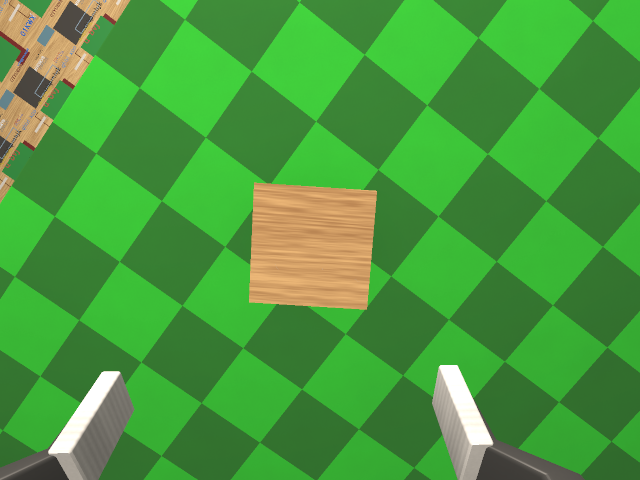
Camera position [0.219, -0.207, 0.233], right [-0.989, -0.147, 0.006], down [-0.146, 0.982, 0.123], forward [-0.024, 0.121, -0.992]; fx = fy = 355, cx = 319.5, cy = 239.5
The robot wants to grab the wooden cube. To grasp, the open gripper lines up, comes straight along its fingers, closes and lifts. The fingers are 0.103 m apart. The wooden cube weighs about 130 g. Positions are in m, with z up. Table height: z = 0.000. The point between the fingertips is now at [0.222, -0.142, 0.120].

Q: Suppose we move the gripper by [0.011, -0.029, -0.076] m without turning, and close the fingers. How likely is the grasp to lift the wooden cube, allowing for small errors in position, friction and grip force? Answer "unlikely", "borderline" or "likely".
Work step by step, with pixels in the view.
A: Open fingertips: [188, 260] and [379, 256]
Their height above the table: 0.044 m
Way in: clear.
The fingers overlap it by 0.020 m from their tips.
Width at the pads: 0.061 m
Once gripped, the pads press on it about 5° from head-on.
Weight: about 130 g
Center of mass: [312, 240]
The pads can hold that.
Answer: likely

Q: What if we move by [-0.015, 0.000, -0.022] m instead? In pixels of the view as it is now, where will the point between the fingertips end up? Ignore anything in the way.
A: [323, 363]

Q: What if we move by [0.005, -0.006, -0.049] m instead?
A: [282, 317]

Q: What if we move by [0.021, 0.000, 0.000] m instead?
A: [220, 379]

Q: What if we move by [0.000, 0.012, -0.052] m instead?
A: [289, 353]
